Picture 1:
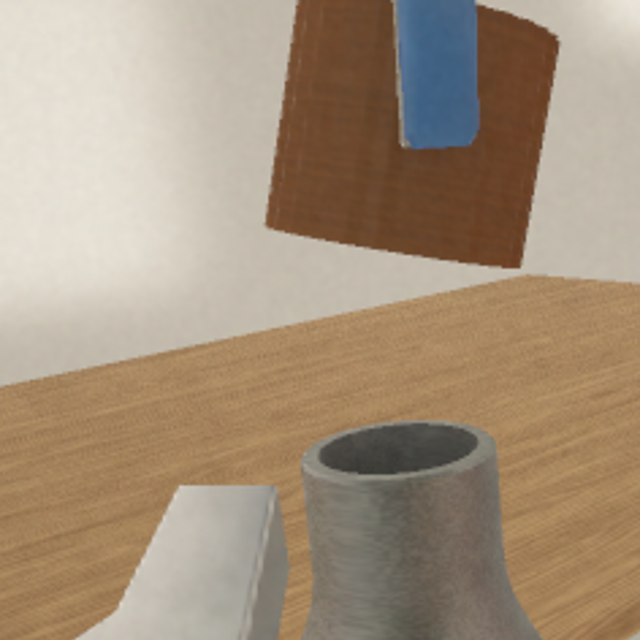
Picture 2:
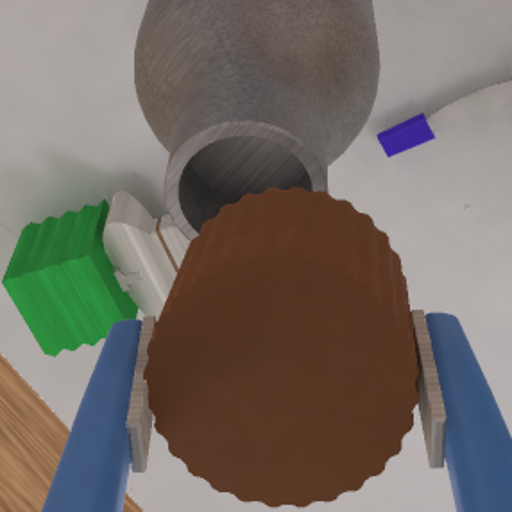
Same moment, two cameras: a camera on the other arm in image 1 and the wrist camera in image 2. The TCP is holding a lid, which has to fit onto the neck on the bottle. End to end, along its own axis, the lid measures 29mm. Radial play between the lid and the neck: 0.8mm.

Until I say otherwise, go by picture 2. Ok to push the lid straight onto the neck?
No. Tilt the lid's back end 3° right and 14° to the far side, pivoting on its leading end. Shift the lid 8 mm left and 1 mm to the far side. Then push it straight on.
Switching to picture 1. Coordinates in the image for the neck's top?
[398, 447]
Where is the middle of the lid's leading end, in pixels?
[393, 247]
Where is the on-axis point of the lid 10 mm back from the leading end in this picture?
[405, 171]
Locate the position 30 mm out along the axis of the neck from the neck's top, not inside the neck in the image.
[379, 242]
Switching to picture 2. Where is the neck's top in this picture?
[245, 195]
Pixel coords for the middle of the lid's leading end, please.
[291, 296]
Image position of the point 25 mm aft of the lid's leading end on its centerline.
[281, 371]
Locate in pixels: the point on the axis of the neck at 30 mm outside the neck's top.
[236, 299]
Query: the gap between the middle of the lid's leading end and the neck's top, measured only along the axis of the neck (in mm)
30 mm
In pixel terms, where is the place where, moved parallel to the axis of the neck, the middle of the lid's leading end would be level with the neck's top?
[292, 191]
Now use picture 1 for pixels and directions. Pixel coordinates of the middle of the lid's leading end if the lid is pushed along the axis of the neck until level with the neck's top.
[412, 463]
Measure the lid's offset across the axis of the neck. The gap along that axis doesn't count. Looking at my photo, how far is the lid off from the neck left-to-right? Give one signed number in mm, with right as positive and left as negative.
+2 mm
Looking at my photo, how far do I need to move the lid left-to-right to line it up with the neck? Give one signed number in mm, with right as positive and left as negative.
-2 mm
